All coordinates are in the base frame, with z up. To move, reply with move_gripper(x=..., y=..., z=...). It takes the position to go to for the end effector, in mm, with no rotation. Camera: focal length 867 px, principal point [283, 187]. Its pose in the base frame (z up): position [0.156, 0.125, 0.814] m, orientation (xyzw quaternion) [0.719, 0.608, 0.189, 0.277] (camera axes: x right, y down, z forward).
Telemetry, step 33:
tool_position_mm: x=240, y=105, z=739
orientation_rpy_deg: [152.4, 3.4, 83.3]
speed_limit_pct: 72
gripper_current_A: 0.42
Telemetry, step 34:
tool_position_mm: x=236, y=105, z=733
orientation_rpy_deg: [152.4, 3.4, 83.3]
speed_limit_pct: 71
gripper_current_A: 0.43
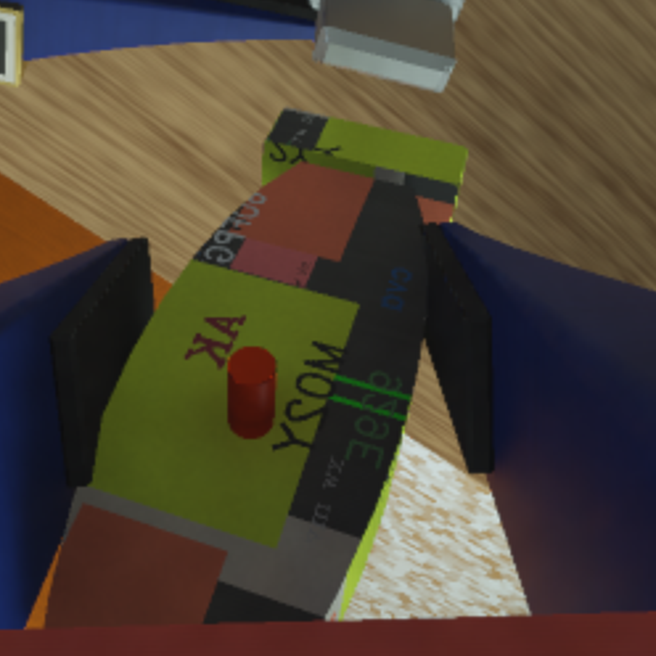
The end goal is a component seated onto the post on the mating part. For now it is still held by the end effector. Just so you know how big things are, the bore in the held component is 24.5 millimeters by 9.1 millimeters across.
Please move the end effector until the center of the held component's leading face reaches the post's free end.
move_gripper(x=232, y=108, z=715)
